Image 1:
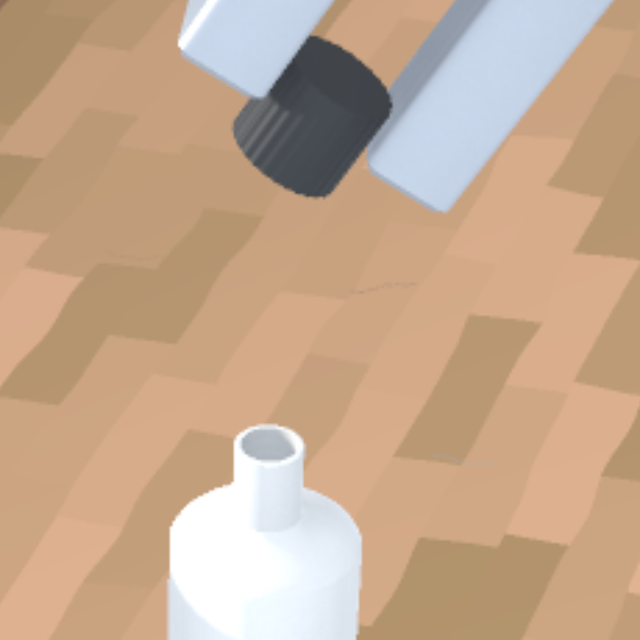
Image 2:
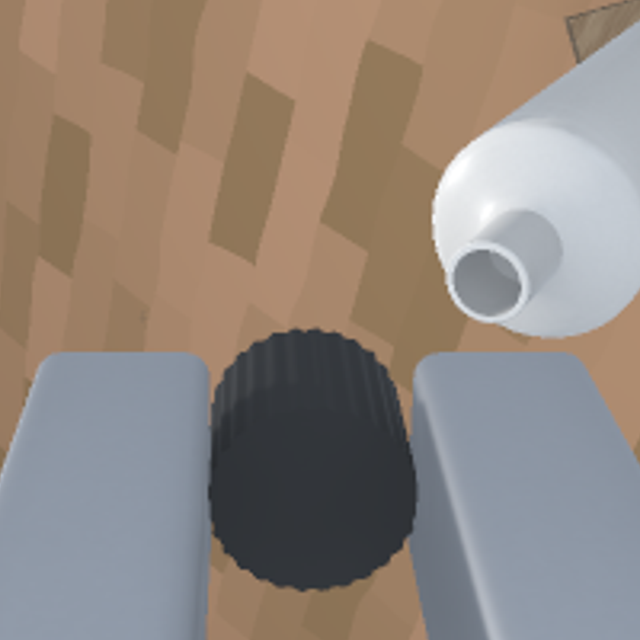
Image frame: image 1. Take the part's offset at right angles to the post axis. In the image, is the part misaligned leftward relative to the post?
No
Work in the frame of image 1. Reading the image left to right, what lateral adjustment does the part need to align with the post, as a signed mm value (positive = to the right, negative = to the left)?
-1 mm
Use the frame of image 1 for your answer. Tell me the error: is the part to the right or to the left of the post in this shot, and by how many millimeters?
To the right, 1 millimeter
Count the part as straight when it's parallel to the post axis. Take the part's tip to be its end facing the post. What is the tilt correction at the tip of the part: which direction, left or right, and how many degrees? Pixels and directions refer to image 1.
Right, 30°
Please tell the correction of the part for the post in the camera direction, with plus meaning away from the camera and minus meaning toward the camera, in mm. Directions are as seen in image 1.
-5 mm
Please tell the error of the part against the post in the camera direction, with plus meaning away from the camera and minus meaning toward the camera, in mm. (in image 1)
+5 mm
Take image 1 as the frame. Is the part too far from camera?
Yes
